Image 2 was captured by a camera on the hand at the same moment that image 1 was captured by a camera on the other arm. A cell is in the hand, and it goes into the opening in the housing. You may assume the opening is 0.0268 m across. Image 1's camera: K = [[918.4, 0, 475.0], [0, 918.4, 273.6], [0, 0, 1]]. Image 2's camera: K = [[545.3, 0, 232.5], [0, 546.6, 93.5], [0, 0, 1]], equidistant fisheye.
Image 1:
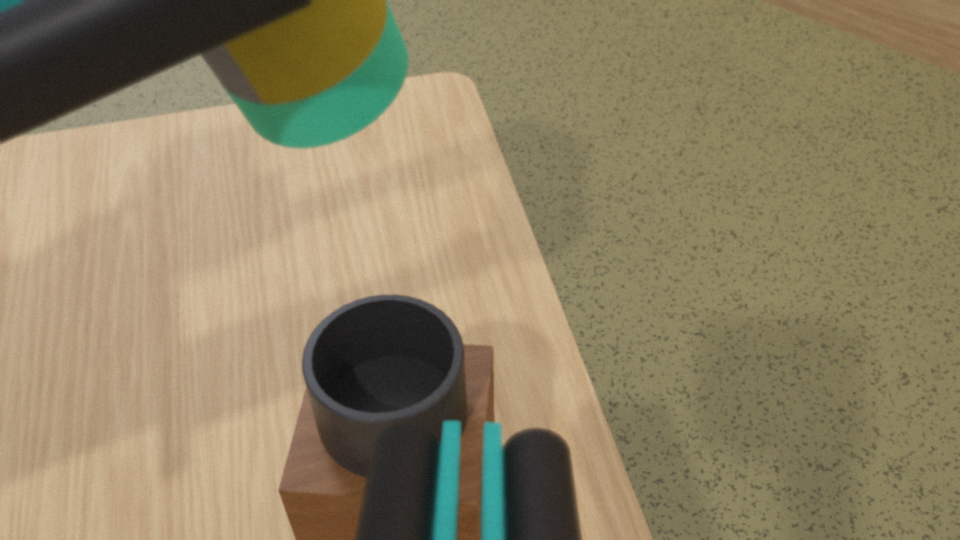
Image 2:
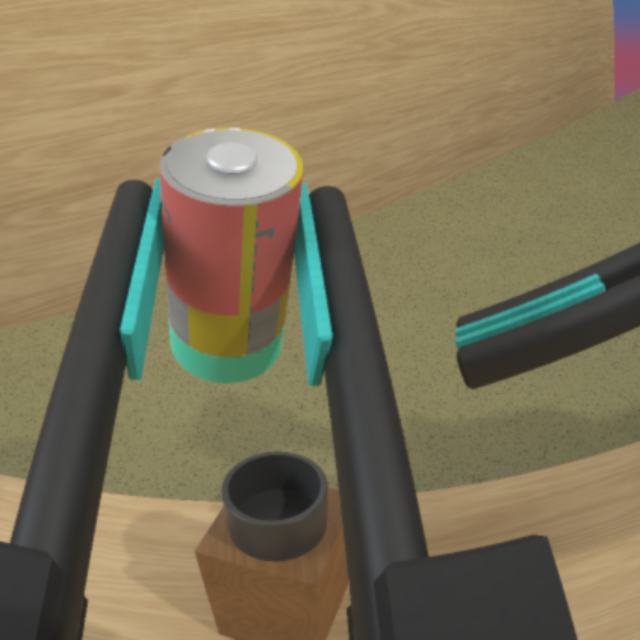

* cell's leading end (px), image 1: (325, 80)
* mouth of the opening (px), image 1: (382, 353)
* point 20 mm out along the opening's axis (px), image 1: (371, 281)
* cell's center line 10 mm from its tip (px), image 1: (298, 31)
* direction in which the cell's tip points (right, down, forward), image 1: [0.24, 0.50, 0.83]
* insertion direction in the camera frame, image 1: [0.02, 0.68, 0.73]
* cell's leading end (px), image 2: (226, 340)
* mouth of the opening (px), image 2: (274, 486)
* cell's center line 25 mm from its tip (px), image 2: (228, 263)
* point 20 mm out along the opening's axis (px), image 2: (270, 441)
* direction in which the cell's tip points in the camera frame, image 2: [-0.03, 0.91, 0.42]
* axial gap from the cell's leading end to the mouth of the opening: 56.5 mm
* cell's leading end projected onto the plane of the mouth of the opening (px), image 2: (246, 490)
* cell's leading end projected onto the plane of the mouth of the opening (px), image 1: (367, 323)

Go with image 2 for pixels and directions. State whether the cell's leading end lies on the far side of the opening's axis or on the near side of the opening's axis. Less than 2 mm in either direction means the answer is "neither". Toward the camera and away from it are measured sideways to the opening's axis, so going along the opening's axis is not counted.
neither

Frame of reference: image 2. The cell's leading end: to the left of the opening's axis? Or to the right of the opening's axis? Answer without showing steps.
left

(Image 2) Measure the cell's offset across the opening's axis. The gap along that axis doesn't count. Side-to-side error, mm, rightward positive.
-8.1 mm

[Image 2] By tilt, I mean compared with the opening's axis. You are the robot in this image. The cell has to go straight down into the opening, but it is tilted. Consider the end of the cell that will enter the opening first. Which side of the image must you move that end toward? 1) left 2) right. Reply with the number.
2

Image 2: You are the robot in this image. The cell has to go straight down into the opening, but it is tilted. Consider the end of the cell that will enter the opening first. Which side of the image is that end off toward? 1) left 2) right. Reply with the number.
1

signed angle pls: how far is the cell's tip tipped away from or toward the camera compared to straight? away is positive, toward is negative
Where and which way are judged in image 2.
+16°

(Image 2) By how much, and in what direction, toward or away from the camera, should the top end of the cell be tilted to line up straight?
16° away from the camera
